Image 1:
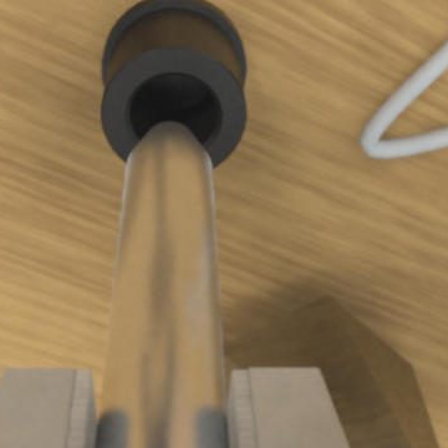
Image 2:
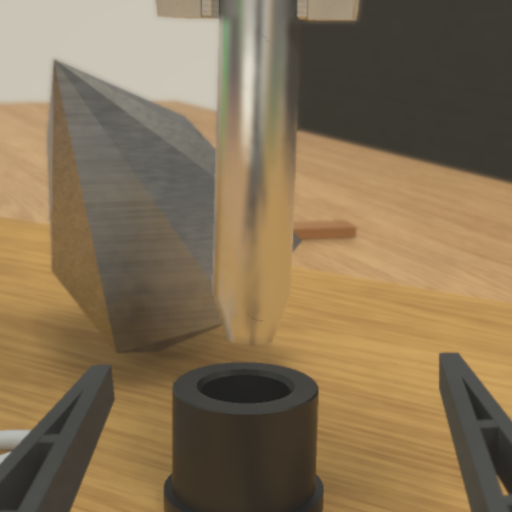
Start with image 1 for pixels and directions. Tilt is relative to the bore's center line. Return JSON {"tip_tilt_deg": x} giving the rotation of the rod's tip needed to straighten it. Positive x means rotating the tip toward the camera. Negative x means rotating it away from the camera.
{"tip_tilt_deg": -3}

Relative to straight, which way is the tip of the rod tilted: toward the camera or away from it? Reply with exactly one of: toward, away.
toward

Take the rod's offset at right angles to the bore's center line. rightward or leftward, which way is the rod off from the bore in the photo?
leftward
